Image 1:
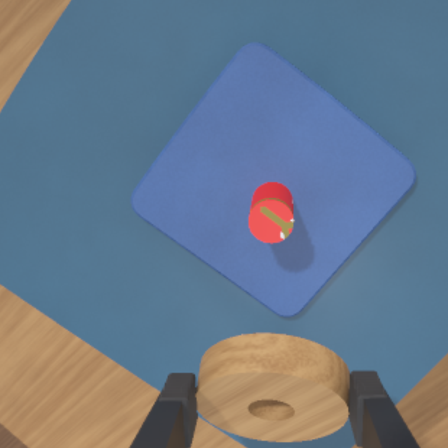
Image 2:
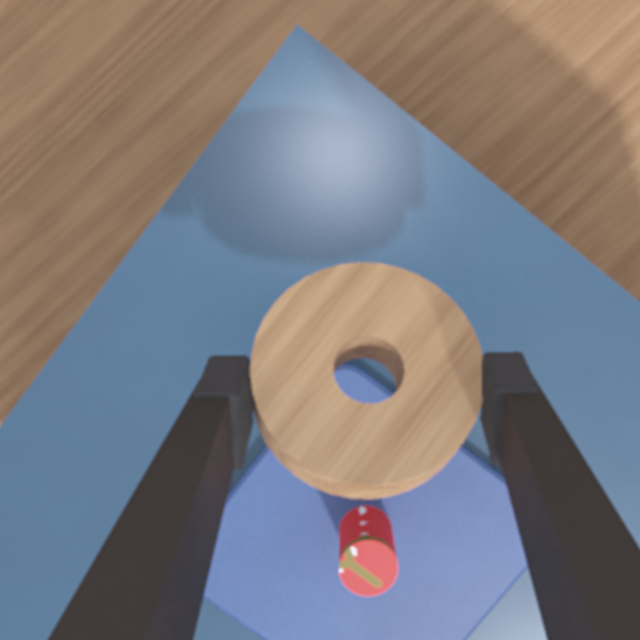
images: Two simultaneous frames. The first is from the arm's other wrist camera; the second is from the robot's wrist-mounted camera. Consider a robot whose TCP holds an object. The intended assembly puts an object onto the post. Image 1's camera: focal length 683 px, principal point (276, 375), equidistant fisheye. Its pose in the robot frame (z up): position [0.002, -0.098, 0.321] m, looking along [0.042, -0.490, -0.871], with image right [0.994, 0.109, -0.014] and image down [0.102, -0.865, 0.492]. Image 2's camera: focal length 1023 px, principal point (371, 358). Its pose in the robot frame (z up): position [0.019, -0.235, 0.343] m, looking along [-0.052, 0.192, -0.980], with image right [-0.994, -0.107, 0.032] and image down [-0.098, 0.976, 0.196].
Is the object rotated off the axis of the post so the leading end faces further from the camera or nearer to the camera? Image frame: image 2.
Further
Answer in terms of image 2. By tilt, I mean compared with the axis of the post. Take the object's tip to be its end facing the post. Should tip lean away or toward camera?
toward
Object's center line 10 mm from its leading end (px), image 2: (368, 372)
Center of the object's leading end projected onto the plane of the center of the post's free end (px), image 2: (361, 377)
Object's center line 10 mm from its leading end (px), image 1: (271, 405)
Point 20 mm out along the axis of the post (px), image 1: (269, 245)
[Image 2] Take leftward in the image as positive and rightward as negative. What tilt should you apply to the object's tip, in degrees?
-7°
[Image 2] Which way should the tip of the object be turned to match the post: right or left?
Right
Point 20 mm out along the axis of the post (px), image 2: (371, 610)
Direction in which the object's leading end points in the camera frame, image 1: [0.09, -0.87, 0.49]
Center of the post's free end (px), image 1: (271, 221)
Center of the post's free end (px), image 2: (368, 568)
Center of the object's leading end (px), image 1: (275, 373)
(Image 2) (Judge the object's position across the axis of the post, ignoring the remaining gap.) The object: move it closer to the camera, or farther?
Farther
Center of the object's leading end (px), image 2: (362, 389)
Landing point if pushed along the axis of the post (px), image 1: (275, 355)
